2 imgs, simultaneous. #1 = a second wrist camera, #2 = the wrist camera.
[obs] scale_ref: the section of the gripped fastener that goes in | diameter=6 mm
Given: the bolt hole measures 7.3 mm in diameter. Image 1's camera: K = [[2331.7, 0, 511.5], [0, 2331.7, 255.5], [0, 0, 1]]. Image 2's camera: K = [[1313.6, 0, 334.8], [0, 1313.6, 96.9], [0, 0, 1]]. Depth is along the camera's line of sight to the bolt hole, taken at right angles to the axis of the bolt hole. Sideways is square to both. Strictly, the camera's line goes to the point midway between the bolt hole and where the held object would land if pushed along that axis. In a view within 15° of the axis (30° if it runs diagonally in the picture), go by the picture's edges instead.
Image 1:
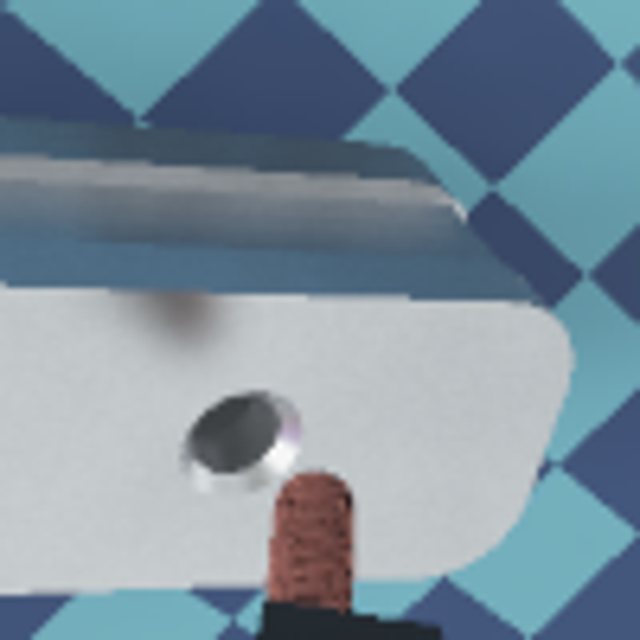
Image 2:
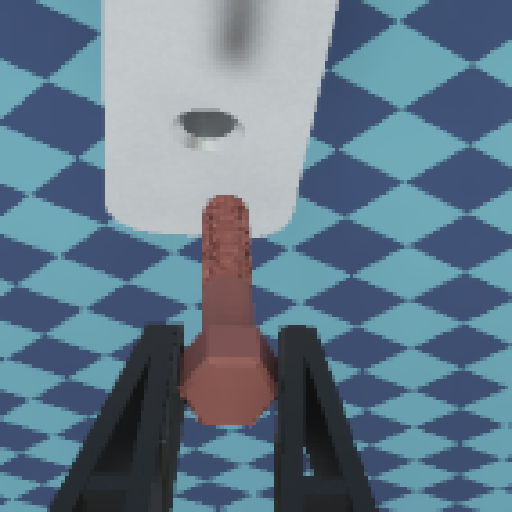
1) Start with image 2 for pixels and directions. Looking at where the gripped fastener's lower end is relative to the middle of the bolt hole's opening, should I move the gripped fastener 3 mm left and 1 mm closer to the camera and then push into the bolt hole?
No. Tilt the gripped fastener's rear end 2.4° left and 24.9° farther from the camera, pivoting on its tip. Then make that move, and slide it straight in.
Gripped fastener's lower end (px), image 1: [315, 504]
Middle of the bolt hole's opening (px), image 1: [242, 444]
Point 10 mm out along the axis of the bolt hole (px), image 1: [289, 522]
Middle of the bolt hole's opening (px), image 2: [207, 131]
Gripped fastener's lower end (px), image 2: [225, 212]
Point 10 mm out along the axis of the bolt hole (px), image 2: [203, 196]
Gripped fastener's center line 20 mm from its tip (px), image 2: [227, 312]
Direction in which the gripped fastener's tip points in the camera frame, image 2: [-0.09, -0.49, 0.87]
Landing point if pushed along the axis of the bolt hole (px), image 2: [230, 134]
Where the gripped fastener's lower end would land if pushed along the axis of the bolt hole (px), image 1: [257, 412]

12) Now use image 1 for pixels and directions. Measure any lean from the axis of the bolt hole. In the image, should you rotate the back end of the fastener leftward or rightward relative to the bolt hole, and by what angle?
Rightward, 17.7°

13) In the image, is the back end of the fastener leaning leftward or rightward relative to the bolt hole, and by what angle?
Leftward, 17.7°

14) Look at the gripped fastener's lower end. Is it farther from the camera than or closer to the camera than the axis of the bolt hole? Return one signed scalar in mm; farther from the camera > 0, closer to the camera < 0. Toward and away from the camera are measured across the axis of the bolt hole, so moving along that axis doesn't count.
-2
